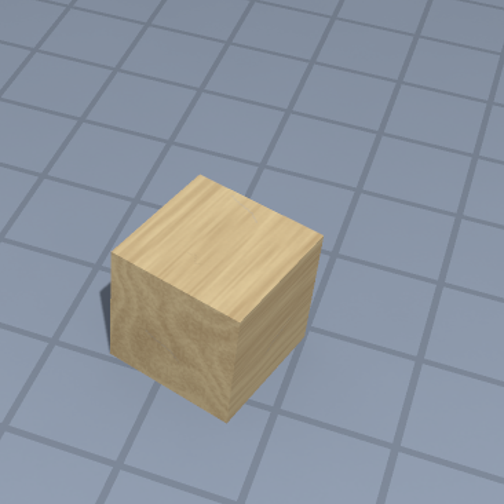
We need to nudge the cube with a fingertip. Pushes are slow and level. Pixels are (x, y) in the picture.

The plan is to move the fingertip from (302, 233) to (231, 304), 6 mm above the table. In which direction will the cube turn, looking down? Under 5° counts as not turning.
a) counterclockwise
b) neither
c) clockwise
b
